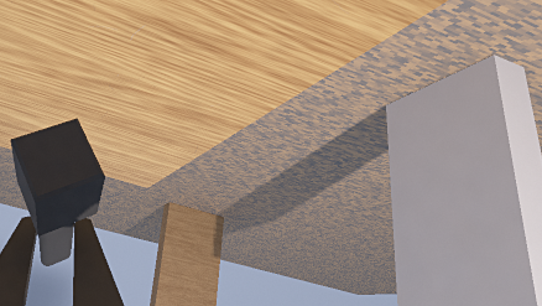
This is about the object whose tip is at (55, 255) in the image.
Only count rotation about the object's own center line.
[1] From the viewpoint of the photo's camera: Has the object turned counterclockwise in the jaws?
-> yes
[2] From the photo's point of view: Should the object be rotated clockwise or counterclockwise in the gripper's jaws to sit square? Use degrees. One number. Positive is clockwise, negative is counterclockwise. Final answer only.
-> +24
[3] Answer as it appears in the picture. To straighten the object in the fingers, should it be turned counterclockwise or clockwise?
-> clockwise
